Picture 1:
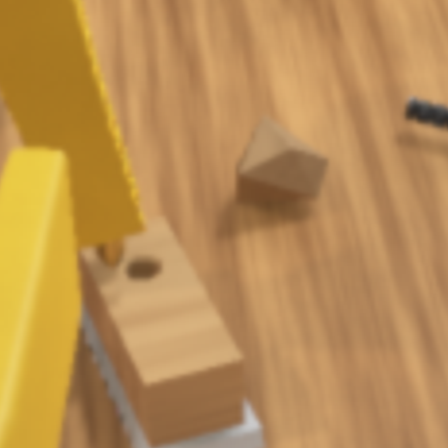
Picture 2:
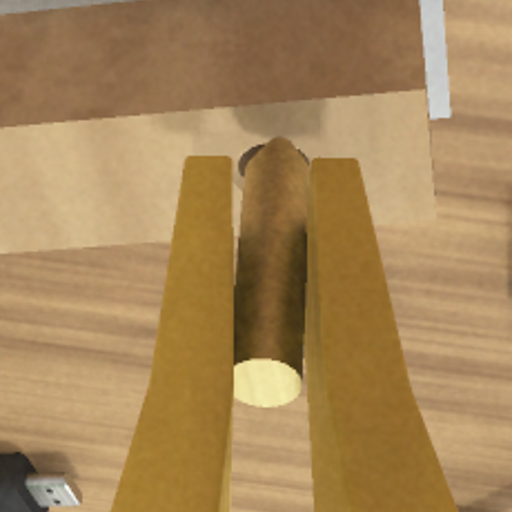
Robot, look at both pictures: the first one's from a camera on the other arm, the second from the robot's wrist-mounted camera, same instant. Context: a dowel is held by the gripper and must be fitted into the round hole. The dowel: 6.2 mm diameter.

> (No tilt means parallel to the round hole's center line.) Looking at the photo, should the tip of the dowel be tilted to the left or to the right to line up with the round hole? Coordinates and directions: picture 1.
To the left.
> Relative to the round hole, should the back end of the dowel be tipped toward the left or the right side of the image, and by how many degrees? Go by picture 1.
Toward the right side, 5 degrees
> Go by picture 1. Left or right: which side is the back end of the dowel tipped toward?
Left
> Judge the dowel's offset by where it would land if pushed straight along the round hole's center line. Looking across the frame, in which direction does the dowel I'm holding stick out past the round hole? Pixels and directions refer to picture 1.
To the left.
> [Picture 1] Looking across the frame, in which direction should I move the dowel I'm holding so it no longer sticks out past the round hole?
To the right.
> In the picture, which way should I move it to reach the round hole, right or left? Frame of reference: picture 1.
right
